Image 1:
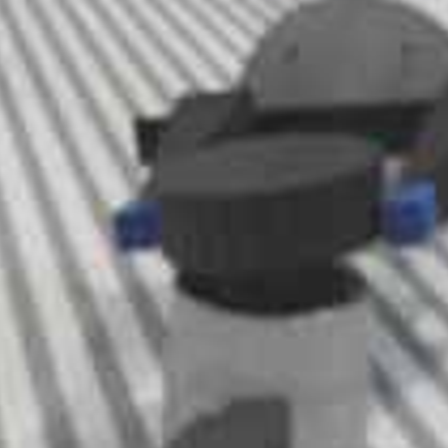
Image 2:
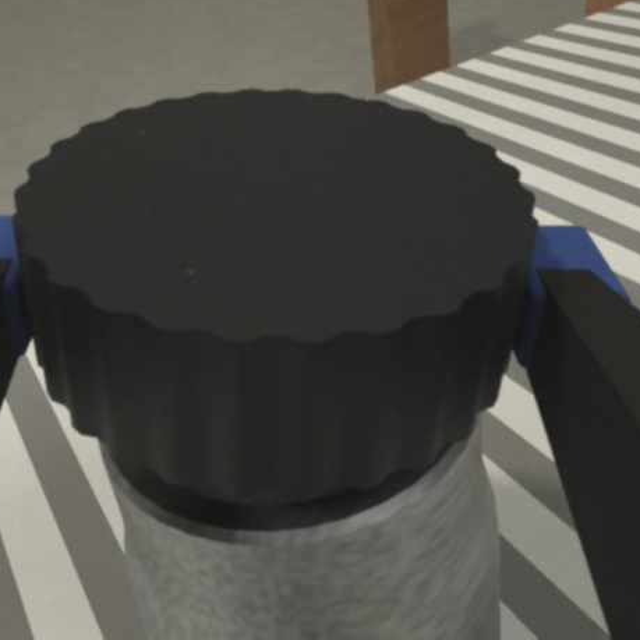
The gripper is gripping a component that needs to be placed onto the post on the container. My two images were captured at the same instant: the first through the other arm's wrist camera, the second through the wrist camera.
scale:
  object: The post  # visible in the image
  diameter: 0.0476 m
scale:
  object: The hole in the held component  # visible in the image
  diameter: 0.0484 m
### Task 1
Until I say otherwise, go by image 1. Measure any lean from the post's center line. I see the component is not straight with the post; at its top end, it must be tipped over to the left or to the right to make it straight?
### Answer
It must be tipped to the right.

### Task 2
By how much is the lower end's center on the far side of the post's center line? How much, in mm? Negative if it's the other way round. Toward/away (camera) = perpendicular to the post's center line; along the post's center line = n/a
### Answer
0.2

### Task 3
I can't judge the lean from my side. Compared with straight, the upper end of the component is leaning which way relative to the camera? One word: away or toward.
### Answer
away

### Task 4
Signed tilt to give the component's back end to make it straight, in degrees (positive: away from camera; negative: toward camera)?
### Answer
-3°
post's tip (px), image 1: (270, 278)
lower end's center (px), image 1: (272, 237)
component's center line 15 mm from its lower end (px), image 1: (265, 174)
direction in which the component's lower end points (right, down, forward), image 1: [0.12, 0.92, 0.38]
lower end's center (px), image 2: (270, 313)
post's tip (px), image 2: (282, 379)
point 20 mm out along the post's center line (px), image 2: (258, 243)
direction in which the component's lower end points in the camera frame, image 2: [0.00, 0.86, 0.51]
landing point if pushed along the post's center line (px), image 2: (282, 380)
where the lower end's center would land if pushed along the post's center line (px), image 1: (271, 278)

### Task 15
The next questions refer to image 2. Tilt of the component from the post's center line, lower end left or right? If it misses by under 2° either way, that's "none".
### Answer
left
